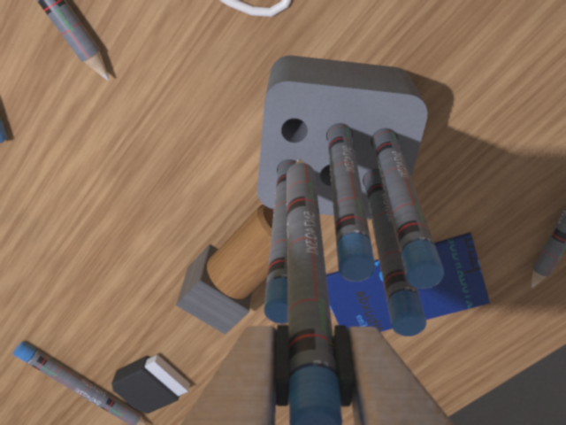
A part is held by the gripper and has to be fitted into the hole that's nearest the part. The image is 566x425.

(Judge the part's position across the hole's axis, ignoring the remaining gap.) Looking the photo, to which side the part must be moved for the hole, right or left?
Left
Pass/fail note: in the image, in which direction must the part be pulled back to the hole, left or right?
Left
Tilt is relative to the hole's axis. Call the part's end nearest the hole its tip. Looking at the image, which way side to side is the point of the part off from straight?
Left
